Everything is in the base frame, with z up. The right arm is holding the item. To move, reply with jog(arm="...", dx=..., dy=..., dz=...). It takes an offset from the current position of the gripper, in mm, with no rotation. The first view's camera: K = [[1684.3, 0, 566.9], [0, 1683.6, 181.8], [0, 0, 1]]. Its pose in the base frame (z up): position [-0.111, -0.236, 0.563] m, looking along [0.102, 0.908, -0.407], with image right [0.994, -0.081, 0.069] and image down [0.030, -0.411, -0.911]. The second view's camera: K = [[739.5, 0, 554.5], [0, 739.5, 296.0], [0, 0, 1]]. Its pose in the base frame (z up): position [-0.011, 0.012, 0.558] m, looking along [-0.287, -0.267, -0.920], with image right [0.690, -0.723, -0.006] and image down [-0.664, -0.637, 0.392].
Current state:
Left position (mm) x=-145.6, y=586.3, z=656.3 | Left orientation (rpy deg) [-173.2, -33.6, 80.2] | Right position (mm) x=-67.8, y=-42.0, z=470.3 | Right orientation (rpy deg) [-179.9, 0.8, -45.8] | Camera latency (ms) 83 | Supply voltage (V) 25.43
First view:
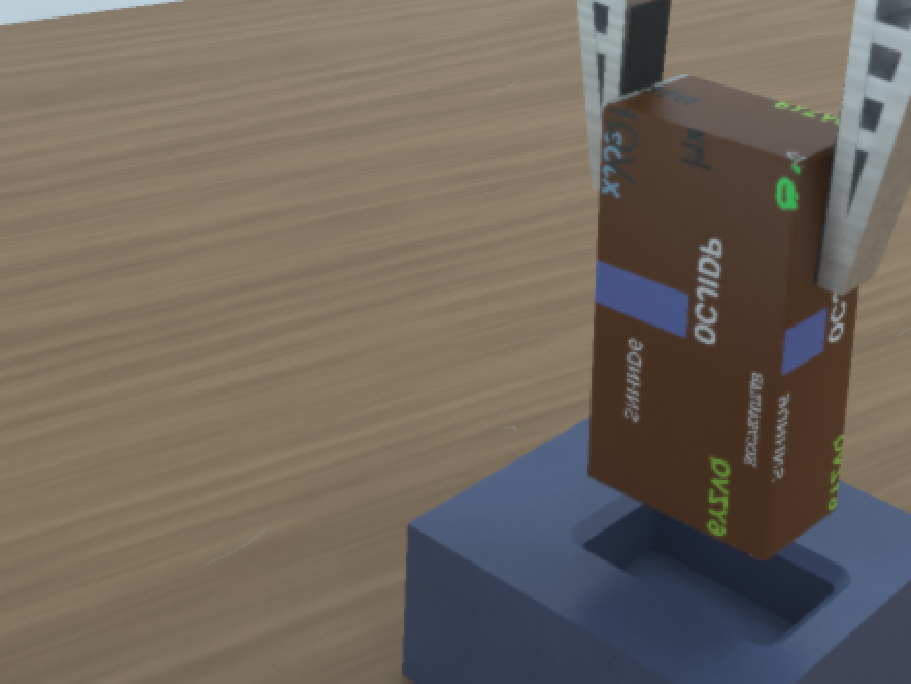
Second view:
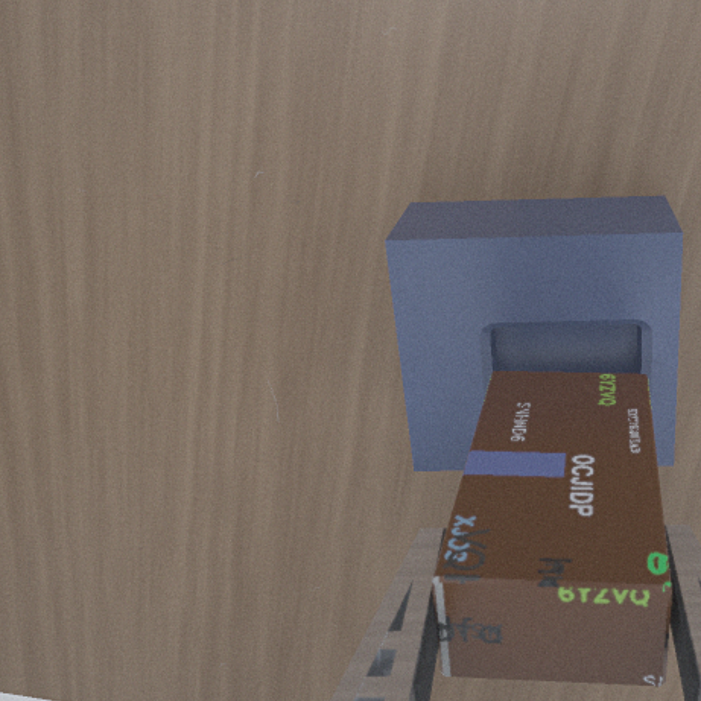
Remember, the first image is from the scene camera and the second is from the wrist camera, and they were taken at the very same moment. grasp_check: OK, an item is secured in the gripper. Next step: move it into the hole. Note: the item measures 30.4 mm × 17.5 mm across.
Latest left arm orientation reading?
[-173.2, -33.6, 80.2]
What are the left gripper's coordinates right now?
x=-145.6, y=586.3, z=656.3
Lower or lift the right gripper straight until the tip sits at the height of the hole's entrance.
jog(arm="right", dx=0.0, dy=0.0, dz=-11.7)
